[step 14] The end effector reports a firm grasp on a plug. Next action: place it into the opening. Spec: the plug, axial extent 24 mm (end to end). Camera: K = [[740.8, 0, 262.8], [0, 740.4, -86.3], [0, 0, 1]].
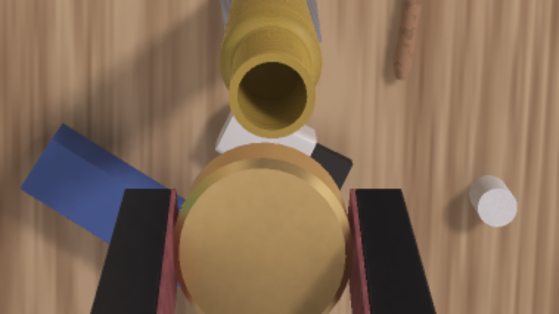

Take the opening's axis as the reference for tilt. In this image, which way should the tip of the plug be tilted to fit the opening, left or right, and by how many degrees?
Left, 2 degrees
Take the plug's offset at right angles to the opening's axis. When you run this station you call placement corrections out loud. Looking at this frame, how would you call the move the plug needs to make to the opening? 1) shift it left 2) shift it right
2
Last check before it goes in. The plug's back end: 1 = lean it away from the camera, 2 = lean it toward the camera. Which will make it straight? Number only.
1
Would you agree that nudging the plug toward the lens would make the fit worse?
Yes
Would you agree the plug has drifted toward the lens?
Yes
